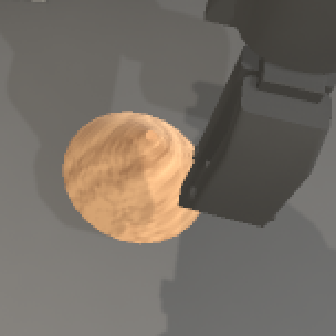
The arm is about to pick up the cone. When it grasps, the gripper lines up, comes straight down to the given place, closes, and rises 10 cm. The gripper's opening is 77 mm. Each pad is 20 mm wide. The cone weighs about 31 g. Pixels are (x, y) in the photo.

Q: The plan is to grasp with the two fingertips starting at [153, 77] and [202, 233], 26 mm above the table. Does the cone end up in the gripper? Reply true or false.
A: false
